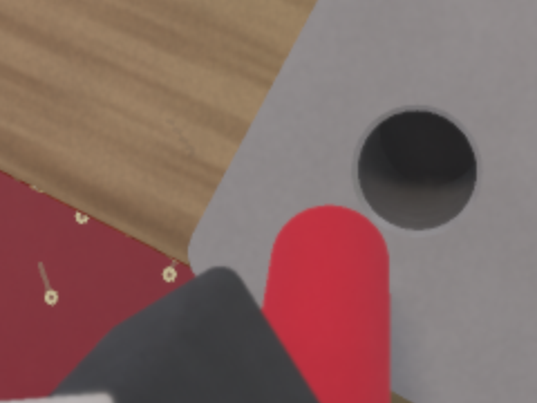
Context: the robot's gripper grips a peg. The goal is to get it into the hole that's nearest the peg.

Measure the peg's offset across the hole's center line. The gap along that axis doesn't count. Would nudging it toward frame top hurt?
No
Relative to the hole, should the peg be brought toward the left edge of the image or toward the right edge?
It should be brought toward the right edge.
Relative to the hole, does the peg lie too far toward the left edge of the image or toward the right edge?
It lies too far toward the left edge.
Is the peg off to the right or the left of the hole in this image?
The left
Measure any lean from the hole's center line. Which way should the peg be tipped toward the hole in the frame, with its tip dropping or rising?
dropping
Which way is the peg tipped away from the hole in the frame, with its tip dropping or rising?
rising
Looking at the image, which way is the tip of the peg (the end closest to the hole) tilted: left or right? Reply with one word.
left
